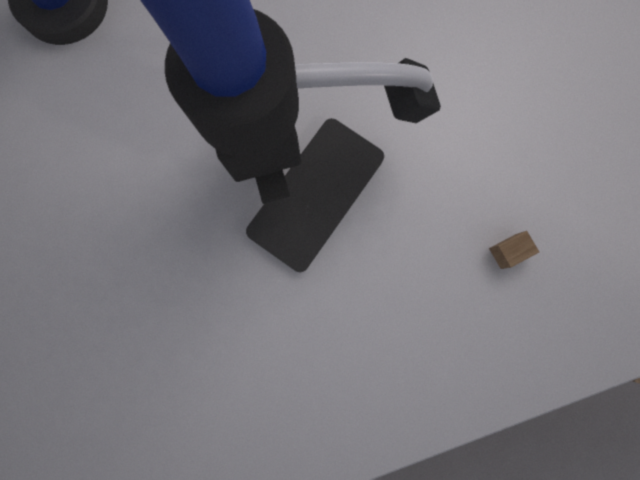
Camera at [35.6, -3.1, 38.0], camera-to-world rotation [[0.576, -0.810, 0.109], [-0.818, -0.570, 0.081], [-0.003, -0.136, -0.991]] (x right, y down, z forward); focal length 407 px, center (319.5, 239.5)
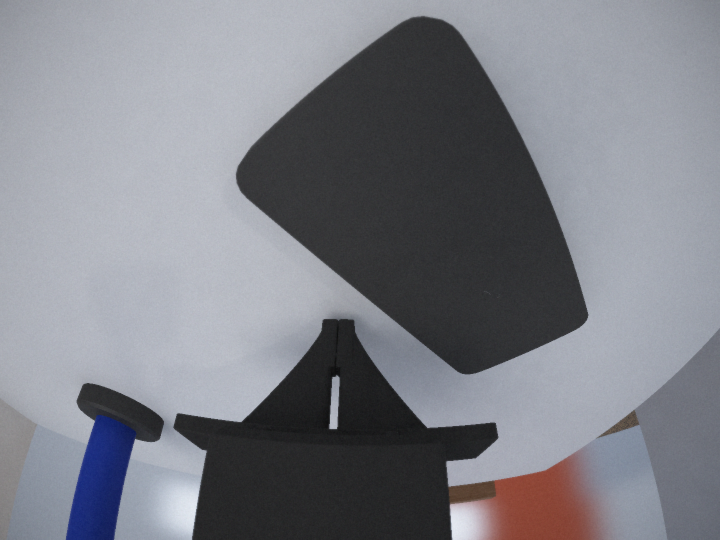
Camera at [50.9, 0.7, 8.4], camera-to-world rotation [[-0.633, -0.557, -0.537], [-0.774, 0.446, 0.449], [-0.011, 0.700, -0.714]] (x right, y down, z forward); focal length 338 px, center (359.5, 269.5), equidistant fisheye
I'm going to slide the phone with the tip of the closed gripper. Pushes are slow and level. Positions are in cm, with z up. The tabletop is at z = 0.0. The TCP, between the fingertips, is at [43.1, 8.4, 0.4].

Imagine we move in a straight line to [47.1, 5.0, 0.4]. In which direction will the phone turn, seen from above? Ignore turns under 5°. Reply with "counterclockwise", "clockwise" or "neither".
clockwise

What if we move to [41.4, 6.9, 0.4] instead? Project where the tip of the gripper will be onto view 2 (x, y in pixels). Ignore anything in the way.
[393, 330]
